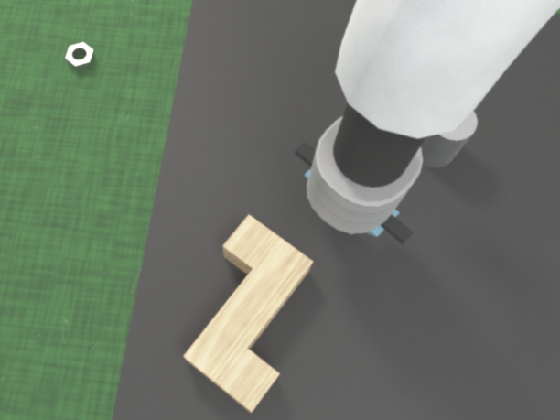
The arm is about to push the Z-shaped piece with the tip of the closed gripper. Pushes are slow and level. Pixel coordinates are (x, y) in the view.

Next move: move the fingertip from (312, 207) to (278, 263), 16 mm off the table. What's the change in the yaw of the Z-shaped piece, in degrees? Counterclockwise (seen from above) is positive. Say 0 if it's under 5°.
0
